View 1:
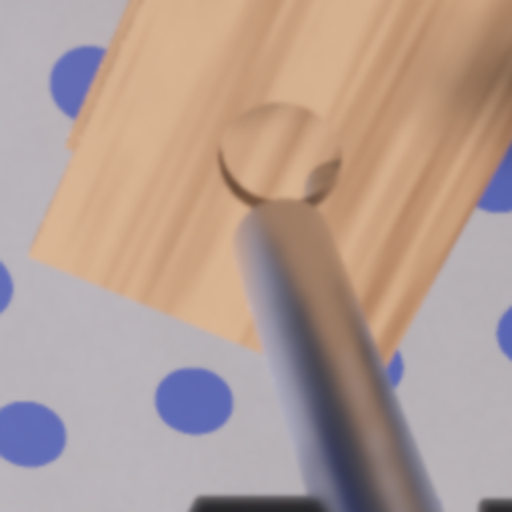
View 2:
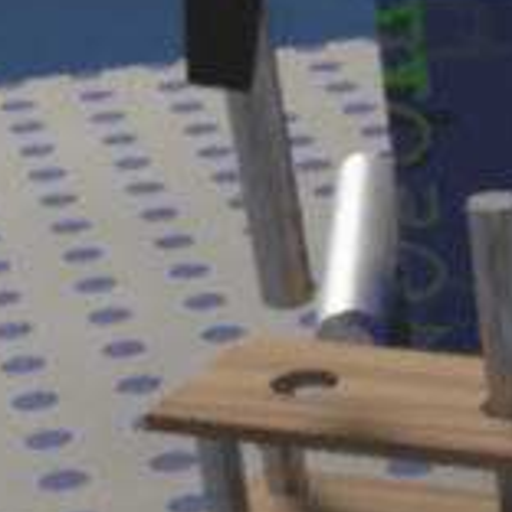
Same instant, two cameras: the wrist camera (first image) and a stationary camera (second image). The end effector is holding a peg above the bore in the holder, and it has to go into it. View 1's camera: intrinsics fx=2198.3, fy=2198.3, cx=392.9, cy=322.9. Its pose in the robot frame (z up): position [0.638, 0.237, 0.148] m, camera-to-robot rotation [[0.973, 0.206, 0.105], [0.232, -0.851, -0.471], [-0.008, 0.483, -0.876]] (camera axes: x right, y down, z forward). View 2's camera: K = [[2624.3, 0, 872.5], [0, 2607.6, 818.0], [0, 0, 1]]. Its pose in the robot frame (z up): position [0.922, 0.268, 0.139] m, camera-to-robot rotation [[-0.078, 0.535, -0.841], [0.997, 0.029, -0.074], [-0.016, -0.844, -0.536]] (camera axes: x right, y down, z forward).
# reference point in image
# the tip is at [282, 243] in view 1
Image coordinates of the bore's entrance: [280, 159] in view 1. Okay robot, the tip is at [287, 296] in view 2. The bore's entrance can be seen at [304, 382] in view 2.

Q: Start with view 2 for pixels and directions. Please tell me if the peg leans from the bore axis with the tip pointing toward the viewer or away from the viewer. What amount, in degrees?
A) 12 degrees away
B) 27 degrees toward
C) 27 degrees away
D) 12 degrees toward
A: A

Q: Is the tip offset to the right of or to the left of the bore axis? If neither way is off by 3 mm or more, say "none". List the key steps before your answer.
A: Tip at [287, 296], bore at [304, 382]
Gap along the axis ≈ 11.0 mm
Pushed straight in, it lands at [300, 385]
Its miss has a component of 4.5 px to the left
Scale that way ≈ 8.78 px/mm
Offset = 4.5 / 8.78 = 0.5 mm
So: none

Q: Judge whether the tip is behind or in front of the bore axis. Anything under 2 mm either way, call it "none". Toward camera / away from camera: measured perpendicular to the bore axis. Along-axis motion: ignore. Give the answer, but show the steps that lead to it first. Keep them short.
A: View 2: tip at [287, 296], bore at [304, 382]
View 1: tip at [282, 243], bore at [280, 159]
Let g be the gap along the axis, d the offset away from view 2's camera, and s the offset to the right in view 2
s ≈ -0.5 mm
In view 2 it looks 9.9 mm out along the axis: 0.93 g + 0.38 d = 9.9
In view 1 it looks 0.7 mm across the axis (right is positive): -0.98 d - 0.22 s = 0.7
Solving: g = 10.9 mm, d = -0.6 mm
So: none
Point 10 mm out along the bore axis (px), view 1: [272, 229]
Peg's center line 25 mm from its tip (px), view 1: [360, 465]
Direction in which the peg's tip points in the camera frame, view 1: [-0.20, -0.48, 0.86]
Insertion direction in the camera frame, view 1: [0.01, -0.48, 0.88]
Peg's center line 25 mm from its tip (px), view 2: [253, 97]
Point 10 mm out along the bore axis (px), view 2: [292, 301]
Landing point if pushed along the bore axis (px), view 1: [290, 166]

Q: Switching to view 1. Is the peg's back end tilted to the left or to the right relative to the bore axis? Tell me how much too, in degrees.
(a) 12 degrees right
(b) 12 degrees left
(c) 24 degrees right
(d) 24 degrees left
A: a
